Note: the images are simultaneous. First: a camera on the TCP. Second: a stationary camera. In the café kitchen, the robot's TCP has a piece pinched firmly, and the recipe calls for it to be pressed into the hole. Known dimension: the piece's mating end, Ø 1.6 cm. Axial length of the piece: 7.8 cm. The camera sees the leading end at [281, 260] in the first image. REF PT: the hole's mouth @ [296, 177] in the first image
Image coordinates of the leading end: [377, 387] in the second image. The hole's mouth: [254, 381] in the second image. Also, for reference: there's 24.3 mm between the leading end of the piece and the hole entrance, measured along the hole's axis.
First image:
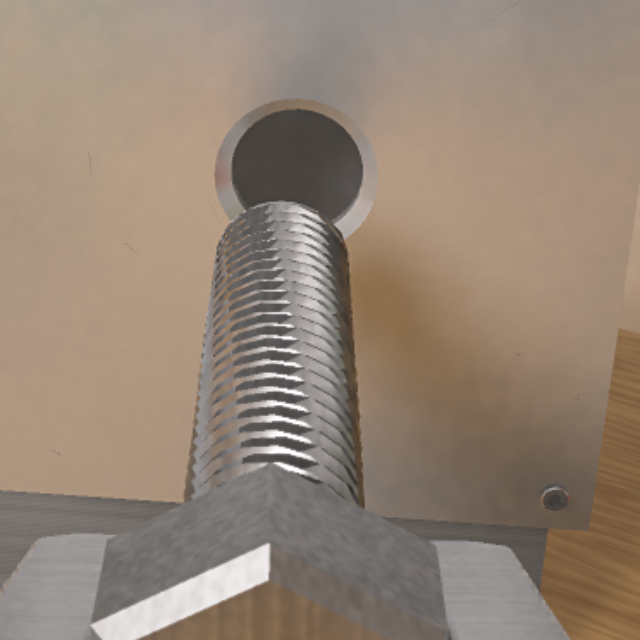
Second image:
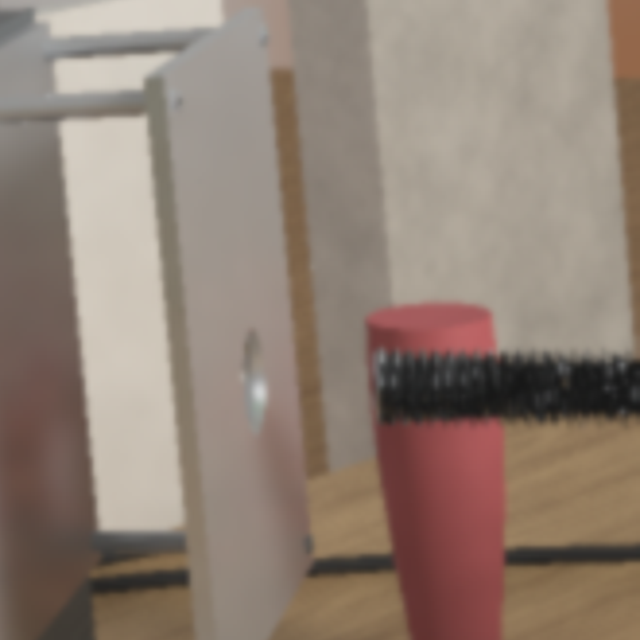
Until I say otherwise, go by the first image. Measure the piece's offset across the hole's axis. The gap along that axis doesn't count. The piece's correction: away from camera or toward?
Toward the camera.
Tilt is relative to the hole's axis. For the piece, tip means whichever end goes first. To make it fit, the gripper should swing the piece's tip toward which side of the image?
Right
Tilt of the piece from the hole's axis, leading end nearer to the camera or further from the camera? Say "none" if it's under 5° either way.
none
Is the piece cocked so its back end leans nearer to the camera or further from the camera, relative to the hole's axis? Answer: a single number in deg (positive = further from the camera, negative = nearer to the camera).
1
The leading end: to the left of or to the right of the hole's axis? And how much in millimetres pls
Left, 0.3 mm
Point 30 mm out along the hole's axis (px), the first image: [282, 269]
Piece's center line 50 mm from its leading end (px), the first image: [274, 499]
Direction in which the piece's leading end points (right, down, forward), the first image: [0.04, -0.44, 0.90]
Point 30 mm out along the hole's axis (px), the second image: [407, 379]
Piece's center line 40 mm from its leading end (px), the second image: [591, 387]
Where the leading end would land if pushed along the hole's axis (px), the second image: [254, 388]
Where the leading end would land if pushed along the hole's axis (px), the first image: [292, 187]
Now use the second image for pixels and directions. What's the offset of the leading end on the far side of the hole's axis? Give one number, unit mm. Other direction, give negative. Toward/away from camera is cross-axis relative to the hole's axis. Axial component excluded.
-0.1
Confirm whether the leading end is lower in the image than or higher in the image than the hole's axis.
Lower
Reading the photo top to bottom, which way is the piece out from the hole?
Toward the bottom
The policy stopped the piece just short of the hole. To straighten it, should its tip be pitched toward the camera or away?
Its tip should be pitched away from the camera.
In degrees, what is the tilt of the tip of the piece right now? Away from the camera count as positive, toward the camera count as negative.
-3°
